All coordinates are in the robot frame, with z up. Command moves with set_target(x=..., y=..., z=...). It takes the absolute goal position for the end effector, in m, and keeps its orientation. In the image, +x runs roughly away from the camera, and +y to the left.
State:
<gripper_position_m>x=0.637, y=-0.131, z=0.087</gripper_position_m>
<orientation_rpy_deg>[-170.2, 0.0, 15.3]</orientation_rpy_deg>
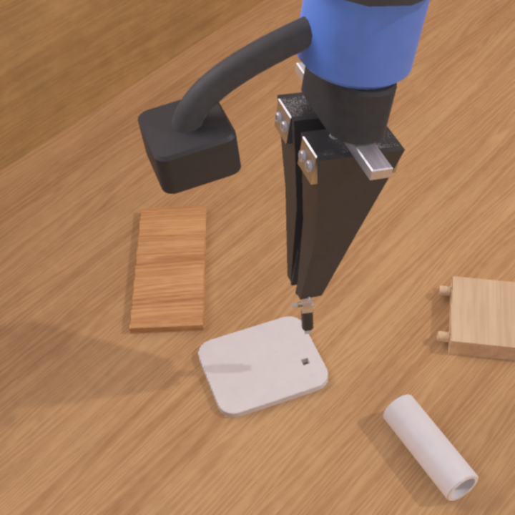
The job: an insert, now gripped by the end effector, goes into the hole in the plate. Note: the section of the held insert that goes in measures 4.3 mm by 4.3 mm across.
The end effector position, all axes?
x=0.637, y=-0.131, z=0.087
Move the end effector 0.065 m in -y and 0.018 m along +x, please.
set_target(x=0.655, y=-0.196, z=0.087)
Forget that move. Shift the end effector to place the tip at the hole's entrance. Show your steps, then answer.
Now at x=0.637, y=-0.131, z=0.087
Move by x=0.006, y=0.001, z=-0.038
x: 0.637 + 0.006 = 0.643
y: -0.131 + 0.001 = -0.130
z: 0.087 - 0.038 = 0.049
Final answer: set_target(x=0.643, y=-0.130, z=0.049)
